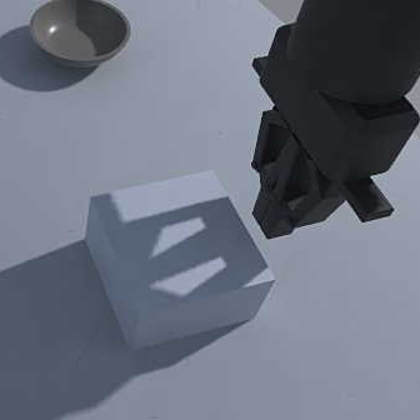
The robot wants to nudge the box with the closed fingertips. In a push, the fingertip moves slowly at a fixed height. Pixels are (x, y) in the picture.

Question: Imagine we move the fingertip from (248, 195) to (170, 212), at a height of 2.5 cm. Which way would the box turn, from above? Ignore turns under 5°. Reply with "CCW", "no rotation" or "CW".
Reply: CCW
